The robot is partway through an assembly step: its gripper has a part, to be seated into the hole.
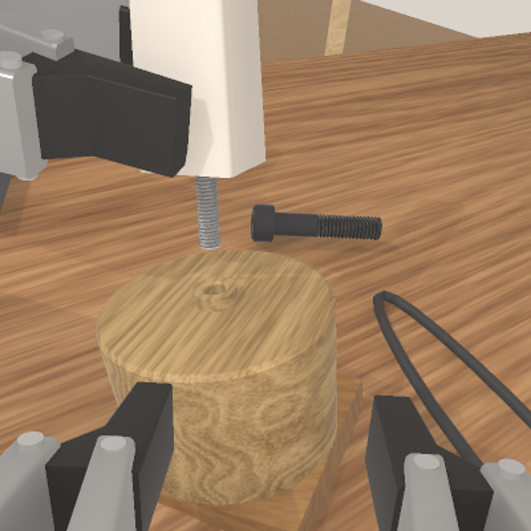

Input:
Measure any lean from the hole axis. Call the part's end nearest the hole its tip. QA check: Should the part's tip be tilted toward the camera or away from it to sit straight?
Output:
The tip should be tilted 8° away from the camera.
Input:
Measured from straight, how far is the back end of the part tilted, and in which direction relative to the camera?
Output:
8°, away from the camera
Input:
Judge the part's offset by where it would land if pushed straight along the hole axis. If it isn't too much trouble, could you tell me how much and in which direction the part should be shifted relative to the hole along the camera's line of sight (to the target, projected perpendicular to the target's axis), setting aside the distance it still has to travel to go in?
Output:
2 mm toward the camera
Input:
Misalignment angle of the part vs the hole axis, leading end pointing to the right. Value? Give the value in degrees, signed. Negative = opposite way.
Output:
-5
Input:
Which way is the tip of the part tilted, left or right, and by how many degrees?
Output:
Left, 5 degrees
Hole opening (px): [214, 287]
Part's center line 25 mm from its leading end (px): [204, 150]
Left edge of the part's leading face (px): [199, 247]
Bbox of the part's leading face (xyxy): [199, 243, 220, 250]
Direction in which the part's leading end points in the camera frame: [0.01, 0.88, 0.48]
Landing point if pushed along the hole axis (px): [216, 284]
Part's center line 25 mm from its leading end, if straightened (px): [195, 154]
